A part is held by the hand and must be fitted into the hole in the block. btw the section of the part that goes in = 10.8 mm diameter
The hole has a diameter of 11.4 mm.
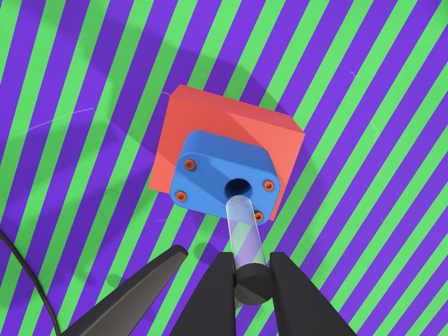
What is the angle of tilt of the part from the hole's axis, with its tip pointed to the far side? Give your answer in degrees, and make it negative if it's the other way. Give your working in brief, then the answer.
Tip at (238, 204)
30 mm back along its center line: (247, 253)
If it were straight, that would be at (241, 241)
The difference has a component of 13.1 px to the far side
At about 2.53 px/mm, that's 13.1 / 2.53 = 5.2 mm
Its back end leans asin(5.2 / 30) = 10° that way, so its tip points to the near side
Answer: -10
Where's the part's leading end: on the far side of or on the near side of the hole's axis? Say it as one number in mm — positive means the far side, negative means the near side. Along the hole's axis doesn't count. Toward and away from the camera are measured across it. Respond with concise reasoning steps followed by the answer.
Tip at (238, 204), hole at (238, 191)
Gap along the axis ≈ 4.3 mm
Pushed straight in, it lands at (238, 200)
Its miss has a component of 9.0 px to the far side
Scale that way ≈ 2.16 px/mm
Offset = 9.0 / 2.16 = 4.2 mm
Answer: 4.2
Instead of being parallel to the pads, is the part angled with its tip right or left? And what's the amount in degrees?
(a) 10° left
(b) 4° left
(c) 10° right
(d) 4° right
b
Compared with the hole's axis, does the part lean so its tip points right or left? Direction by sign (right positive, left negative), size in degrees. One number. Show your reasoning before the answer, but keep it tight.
Tip at (238, 204)
30 mm back along its center line: (247, 253)
If it were straight, that would be at (241, 241)
The difference has a component of 5.1 px right
At about 2.9 px/mm, that's 5.1 / 2.9 = 1.8 mm
Its back end leans asin(1.8 / 30) = 3° that way, so its tip points left
Answer: -3
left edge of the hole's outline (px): (225, 192)
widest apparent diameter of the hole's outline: 27 px
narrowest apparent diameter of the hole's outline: 25 px
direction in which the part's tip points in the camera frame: [-0.07, -0.48, 0.87]
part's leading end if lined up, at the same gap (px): (238, 195)
